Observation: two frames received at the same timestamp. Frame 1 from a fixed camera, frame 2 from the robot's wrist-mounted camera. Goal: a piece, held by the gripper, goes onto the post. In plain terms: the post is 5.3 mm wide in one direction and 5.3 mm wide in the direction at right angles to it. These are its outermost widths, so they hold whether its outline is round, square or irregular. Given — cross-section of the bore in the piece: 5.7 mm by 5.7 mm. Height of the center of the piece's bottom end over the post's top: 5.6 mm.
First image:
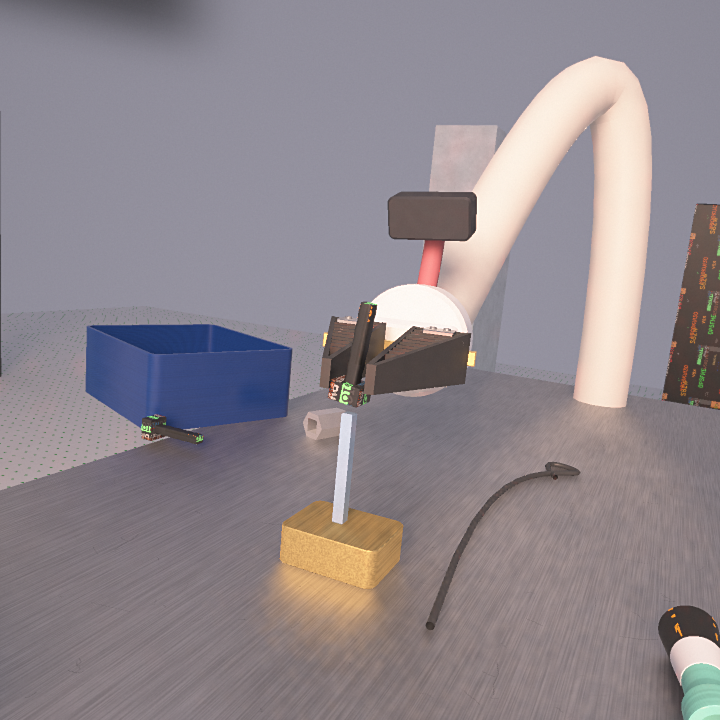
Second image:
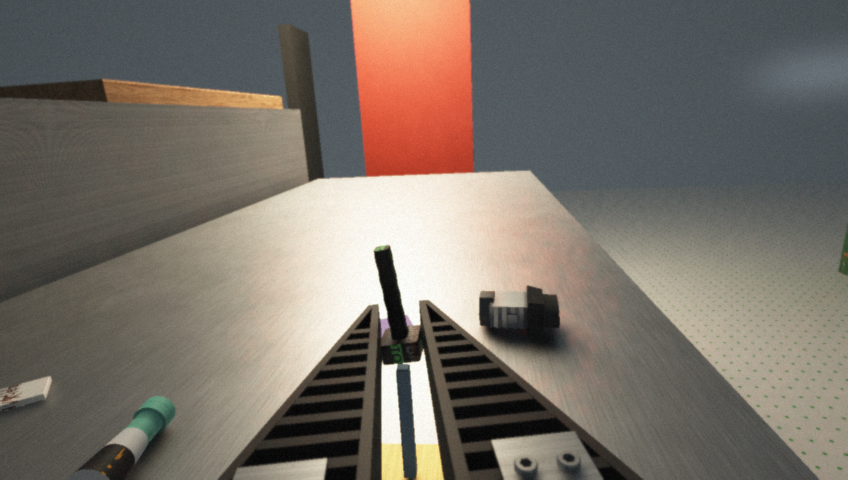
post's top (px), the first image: (349, 412)
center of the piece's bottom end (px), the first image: (348, 400)
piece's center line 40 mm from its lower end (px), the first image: (367, 312)
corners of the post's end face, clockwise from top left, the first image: (343, 412), (347, 411), (355, 412), (351, 414)
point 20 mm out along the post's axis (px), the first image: (353, 368)
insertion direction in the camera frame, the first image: [-0.09, 0.98, 0.17]
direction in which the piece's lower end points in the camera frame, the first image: [-0.20, 0.95, 0.22]
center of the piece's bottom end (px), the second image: (404, 354)
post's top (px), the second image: (402, 366)
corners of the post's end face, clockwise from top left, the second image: (398, 364), (408, 364), (407, 369), (396, 369)
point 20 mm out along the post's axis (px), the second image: (399, 320)
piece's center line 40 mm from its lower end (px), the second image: (383, 257)
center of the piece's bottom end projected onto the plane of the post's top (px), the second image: (405, 367)
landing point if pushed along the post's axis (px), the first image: (347, 412)

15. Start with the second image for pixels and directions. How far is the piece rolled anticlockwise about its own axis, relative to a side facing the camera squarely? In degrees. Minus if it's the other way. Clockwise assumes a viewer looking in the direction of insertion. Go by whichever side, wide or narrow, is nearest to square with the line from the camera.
-14

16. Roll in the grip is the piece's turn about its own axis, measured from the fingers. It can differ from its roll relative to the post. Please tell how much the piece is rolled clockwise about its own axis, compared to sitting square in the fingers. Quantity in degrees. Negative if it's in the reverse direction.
11

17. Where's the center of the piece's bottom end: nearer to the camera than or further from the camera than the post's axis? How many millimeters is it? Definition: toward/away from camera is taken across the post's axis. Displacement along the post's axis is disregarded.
0 mm

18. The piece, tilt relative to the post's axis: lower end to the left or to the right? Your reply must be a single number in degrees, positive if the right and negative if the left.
7
